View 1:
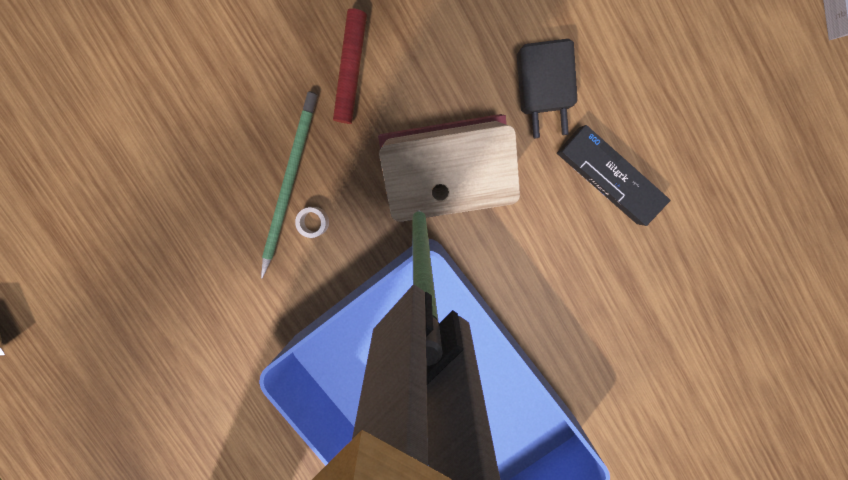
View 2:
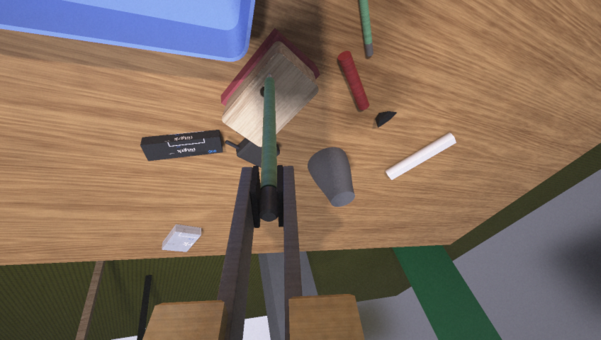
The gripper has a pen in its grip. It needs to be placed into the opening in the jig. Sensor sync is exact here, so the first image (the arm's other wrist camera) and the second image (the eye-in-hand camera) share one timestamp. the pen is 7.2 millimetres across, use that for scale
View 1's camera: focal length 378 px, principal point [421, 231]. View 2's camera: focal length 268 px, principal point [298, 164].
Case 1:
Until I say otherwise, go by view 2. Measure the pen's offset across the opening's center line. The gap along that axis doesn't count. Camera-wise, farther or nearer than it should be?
Nearer
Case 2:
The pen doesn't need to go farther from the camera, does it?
Yes, it does.
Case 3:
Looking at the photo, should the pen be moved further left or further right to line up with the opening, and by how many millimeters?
Further left, 1.7 mm
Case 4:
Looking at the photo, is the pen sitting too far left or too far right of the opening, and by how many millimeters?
Too far right, 1.7 mm
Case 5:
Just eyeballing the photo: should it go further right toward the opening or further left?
It should go further left.
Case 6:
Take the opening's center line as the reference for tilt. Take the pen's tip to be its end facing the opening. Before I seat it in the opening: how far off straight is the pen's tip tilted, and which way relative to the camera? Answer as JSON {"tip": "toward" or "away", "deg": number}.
{"tip": "toward", "deg": 2}
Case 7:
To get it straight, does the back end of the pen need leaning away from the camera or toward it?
Toward the camera
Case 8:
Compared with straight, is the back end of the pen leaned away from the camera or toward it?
Away from the camera
